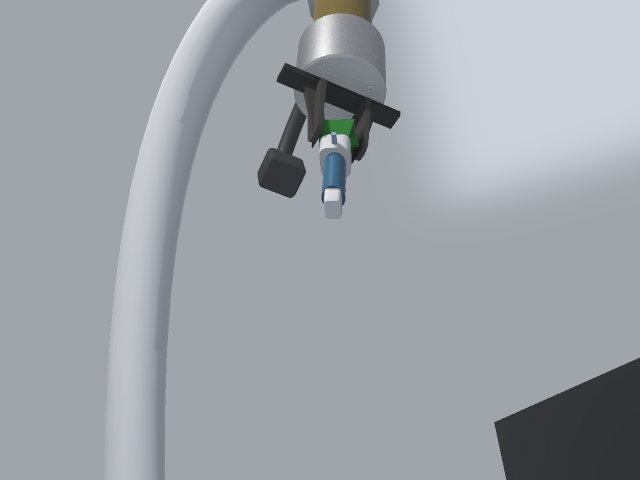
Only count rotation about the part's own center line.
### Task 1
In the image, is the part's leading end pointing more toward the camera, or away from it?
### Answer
toward
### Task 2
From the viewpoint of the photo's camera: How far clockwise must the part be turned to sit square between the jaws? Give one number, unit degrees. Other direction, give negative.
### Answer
30
